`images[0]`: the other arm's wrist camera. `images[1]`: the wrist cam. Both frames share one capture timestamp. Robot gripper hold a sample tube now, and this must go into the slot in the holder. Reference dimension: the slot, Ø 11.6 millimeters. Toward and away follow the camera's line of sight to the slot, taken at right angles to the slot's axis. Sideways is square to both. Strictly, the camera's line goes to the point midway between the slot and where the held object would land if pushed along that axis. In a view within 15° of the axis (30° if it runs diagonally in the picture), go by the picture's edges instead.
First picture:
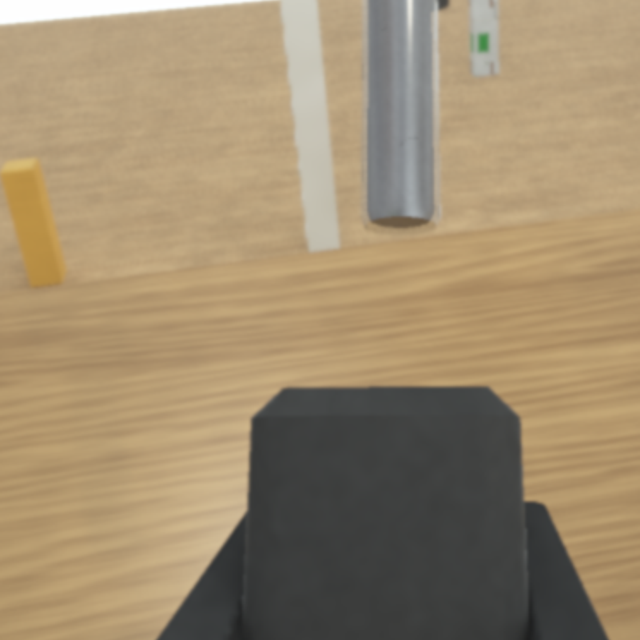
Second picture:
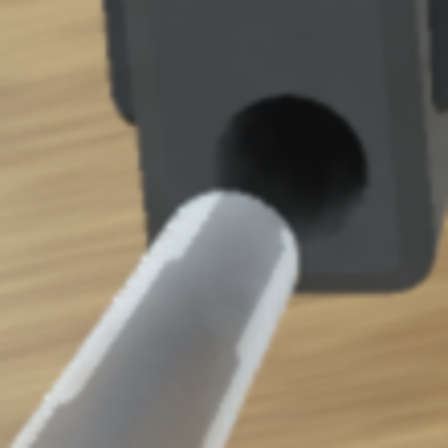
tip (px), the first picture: (400, 226)
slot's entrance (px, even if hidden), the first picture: (388, 407)
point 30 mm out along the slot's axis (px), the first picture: (388, 141)
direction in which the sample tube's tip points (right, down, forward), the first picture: [0.00, 0.96, -0.27]
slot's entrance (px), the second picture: (290, 170)
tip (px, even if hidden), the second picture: (231, 255)
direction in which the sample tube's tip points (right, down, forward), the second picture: [0.29, -0.12, 0.95]
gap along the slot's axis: 20.0 mm
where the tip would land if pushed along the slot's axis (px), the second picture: (273, 180)
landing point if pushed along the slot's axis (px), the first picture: (401, 407)
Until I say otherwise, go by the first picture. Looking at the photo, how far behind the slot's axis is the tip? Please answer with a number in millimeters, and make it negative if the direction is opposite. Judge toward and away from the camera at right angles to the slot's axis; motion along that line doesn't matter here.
0.7
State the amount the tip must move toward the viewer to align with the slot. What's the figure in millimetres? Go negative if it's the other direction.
0.7
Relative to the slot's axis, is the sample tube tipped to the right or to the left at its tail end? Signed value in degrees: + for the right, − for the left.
0
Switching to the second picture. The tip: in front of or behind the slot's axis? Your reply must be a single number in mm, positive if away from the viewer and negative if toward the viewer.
1.3
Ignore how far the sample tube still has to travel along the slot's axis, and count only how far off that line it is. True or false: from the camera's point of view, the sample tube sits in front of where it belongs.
False
